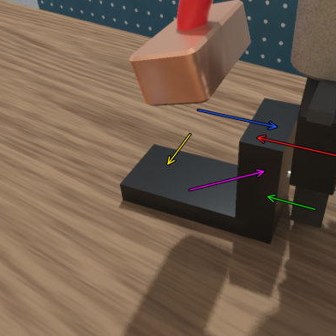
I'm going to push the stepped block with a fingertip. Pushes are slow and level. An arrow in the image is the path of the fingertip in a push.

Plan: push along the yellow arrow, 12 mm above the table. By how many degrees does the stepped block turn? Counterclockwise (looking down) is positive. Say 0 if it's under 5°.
20

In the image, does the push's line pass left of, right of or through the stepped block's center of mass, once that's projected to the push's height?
Left of it

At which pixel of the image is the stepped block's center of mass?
[233, 177]

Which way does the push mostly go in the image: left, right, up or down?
down

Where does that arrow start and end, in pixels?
From [190, 134] to [168, 163]
